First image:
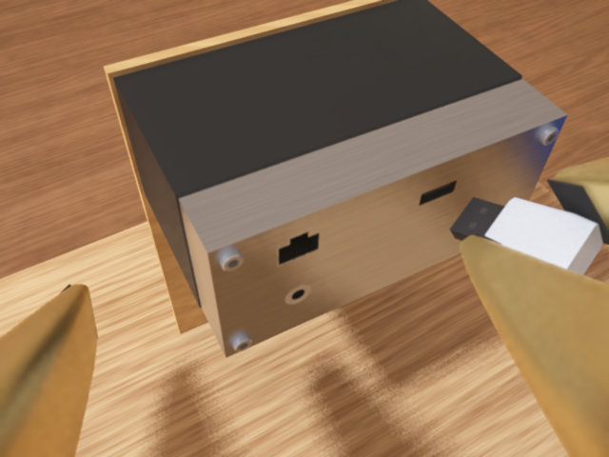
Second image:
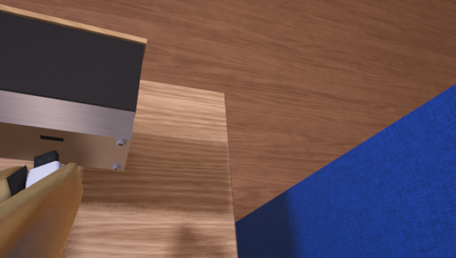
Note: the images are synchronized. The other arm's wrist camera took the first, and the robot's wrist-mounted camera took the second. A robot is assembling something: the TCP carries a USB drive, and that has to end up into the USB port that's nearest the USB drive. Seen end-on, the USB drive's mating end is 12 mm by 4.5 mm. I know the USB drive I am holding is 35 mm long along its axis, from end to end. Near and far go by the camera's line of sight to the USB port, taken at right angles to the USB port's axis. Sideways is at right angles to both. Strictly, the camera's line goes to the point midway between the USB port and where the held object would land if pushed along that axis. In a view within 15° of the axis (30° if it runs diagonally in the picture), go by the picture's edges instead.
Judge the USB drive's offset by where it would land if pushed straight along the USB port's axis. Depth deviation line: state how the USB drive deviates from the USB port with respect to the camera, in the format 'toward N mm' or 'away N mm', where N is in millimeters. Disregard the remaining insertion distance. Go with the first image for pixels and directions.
toward 1.0 mm

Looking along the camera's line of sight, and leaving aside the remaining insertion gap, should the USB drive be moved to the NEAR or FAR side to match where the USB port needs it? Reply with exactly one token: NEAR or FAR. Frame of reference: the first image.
FAR

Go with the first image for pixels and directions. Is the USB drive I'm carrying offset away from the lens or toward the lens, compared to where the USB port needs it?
It's offset toward the lens.

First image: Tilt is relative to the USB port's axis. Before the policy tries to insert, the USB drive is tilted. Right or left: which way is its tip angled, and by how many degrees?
Left, 24 degrees

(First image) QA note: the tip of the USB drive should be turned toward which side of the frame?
Right

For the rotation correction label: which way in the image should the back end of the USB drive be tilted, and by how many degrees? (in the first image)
Left, 24°

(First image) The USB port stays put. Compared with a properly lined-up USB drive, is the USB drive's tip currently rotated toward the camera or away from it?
The tip is rotated 11° away from the camera.

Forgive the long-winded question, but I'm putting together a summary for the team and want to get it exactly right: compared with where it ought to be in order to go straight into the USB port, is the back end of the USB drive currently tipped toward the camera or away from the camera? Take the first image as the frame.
Toward

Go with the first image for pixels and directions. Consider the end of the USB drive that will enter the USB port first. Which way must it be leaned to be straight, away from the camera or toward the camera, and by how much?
Toward the camera, 11°

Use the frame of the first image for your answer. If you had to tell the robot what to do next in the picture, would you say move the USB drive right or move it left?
I'd say move it left.

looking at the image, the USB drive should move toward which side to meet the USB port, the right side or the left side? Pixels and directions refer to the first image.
the left side

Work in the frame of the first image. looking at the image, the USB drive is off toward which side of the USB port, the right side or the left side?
the right side

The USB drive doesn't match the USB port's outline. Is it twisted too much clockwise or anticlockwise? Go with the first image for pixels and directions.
anticlockwise
